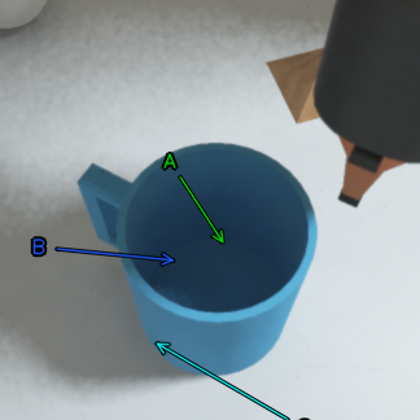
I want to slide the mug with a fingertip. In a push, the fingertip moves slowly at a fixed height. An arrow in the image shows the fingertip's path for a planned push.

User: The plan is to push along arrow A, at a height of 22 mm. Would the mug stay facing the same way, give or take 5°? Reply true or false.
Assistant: false
